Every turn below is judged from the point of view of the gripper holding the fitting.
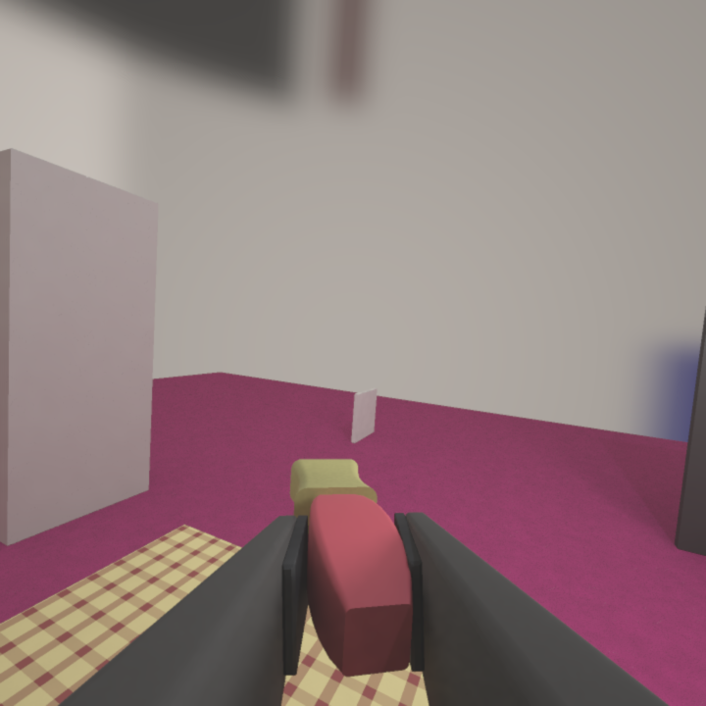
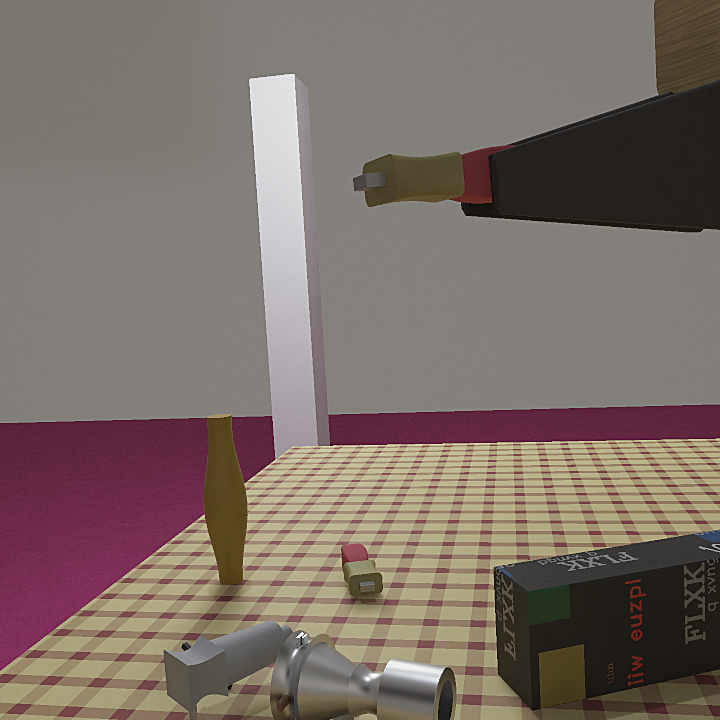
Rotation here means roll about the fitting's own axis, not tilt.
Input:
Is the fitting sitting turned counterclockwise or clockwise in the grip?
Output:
clockwise
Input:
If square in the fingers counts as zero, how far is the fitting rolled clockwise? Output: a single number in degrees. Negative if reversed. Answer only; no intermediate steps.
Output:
5
